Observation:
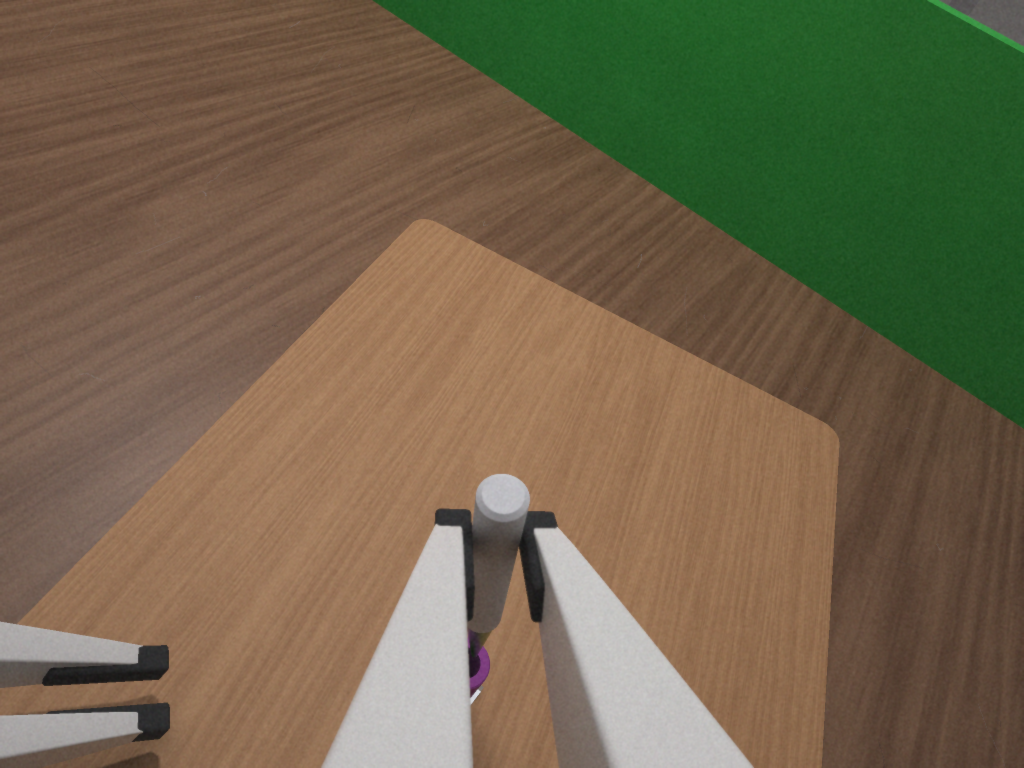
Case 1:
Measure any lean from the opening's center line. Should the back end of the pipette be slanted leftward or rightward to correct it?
It should be slanted rightward.
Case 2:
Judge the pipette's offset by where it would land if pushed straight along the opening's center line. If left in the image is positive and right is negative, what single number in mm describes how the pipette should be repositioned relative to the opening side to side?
+0.9 mm
